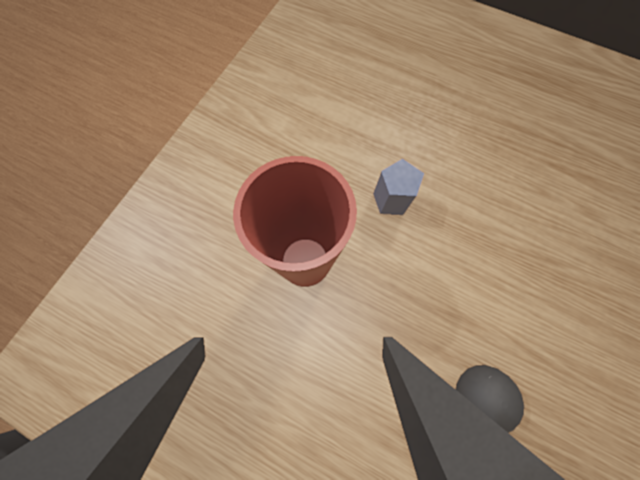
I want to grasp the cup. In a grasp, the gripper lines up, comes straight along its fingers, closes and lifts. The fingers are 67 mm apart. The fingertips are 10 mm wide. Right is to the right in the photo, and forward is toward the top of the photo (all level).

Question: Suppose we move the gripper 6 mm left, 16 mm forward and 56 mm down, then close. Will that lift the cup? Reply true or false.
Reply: false
